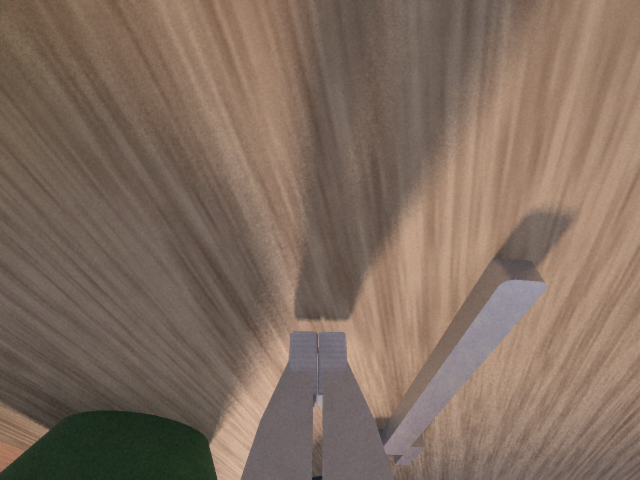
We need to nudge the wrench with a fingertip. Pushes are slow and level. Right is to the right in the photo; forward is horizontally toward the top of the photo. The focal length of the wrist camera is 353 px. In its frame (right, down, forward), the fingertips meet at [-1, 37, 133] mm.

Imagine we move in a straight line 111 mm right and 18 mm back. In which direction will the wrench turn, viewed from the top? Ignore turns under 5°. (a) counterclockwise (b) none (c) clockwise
c
